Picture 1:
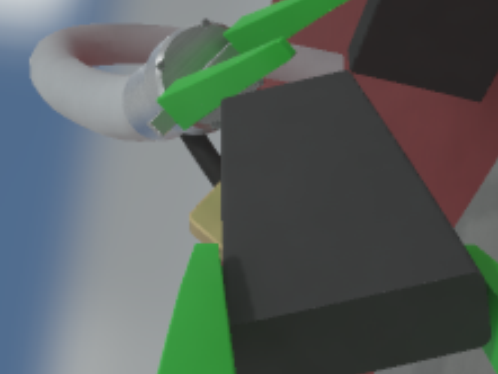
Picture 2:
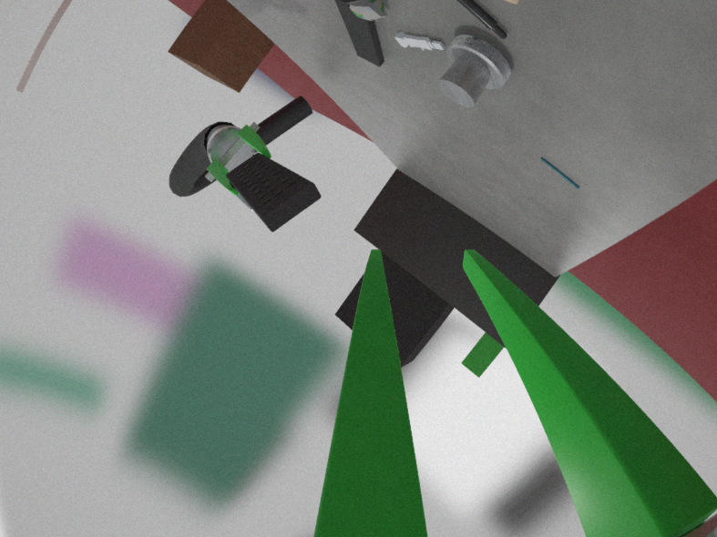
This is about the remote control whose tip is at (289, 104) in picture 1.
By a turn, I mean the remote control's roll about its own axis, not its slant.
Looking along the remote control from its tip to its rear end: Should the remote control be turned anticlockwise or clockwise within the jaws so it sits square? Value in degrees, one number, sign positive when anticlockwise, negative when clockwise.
+15
